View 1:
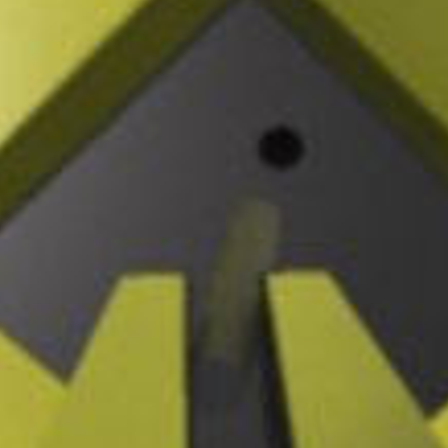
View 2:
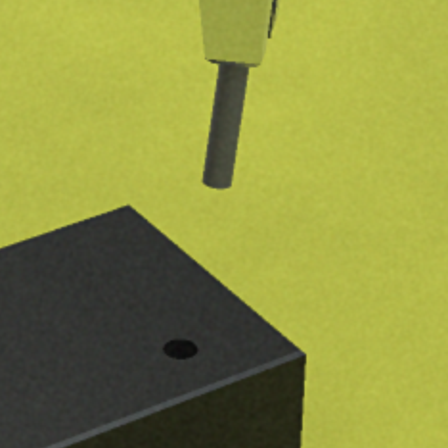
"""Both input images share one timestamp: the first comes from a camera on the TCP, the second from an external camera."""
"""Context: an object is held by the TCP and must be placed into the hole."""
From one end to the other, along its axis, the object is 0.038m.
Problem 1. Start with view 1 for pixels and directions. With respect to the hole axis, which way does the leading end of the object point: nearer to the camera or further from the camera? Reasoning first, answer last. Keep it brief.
Leading end at (256, 222)
30 mm back along its center line: (226, 342)
If it were straight, that would be at (275, 368)
The difference has a component of 32.0 px nearer to the camera
At about 9.88 px/mm, that's 32.0 / 9.88 = 3.2 mm
Its back end leans asin(3.2 / 30) = 6° that way, so its leading end points further from the camera
So: Further

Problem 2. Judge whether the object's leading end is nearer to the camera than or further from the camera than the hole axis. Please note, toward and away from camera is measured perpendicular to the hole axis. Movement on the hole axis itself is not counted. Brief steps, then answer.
View 1: leading end at (256, 222), hole at (280, 148)
View 2: leading end at (216, 182), hole at (180, 349)
Let g be the gap along the axis, d the offset away from view 1's camera, and s the offset to the right in view 1
s ≈ -4.4 mm
In view 1 it looks 7.2 mm out along the axis: 0.38 g + 0.92 d + 0.03 s = 7.2
In view 2 it looks 29.2 mm out along the axis: 0.81 g + 0.01 d - 0.59 s = 29.2
Solving: g = 32.9 mm, d = -5.6 mm
So: Nearer

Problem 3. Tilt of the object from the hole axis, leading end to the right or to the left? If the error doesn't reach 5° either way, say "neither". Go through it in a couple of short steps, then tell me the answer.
Leading end at (256, 222)
30 mm back along its center line: (226, 342)
If it were straight, that would be at (275, 368)
The difference has a component of 43.9 px to the left
At about 11.59 px/mm, that's 43.9 / 11.59 = 3.8 mm
Its back end leans asin(3.8 / 30) = 7° that way, so its leading end points to the right
So: Right

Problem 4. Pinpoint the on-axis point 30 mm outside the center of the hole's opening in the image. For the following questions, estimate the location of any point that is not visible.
(301, 249)

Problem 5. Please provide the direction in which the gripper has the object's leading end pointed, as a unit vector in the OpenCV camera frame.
[0.20, -0.25, 0.95]

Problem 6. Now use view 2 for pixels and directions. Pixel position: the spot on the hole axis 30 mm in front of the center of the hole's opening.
(183, 209)

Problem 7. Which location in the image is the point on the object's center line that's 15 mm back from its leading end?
(228, 103)

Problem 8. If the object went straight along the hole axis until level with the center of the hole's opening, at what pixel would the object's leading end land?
(212, 336)

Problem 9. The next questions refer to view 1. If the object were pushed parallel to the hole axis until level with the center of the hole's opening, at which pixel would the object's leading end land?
(240, 113)

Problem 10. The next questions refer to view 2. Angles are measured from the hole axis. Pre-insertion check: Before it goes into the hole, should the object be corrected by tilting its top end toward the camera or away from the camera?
Its top end should be tilted 7° toward the camera.

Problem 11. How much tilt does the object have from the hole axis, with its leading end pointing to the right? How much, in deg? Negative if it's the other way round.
-6

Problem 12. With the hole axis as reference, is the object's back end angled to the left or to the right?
Right
